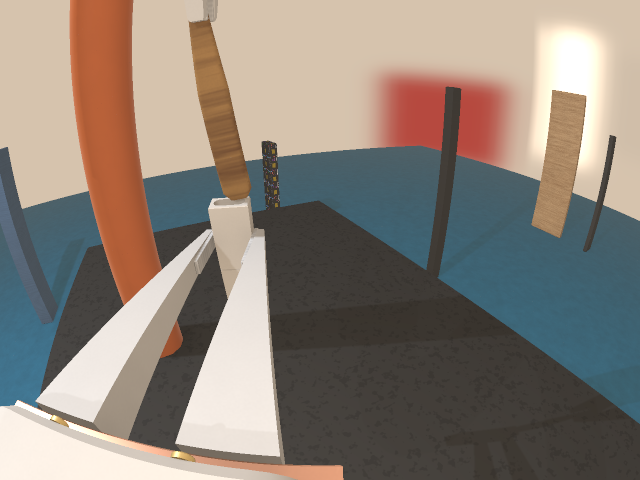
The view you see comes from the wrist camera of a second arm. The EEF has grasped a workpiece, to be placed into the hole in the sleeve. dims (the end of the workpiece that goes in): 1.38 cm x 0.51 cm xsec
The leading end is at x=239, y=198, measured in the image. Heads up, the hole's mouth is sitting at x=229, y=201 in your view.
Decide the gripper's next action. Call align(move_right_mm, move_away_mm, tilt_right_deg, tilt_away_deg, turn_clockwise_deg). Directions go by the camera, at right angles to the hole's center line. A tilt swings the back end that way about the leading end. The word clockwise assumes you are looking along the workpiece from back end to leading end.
align(-5.0, -0.8, 7, -5, 1)
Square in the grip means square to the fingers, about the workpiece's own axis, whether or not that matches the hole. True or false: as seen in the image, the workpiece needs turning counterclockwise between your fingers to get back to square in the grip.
False
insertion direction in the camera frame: [-0.01, 0.82, 0.57]
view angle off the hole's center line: 64 degrees
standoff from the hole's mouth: 1 mm
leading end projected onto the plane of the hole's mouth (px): x=239, y=199
